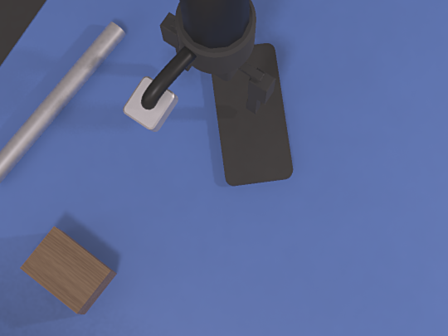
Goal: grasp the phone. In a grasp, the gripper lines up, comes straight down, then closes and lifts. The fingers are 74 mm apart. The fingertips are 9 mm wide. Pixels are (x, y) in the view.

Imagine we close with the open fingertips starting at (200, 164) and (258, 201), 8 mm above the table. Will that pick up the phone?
No
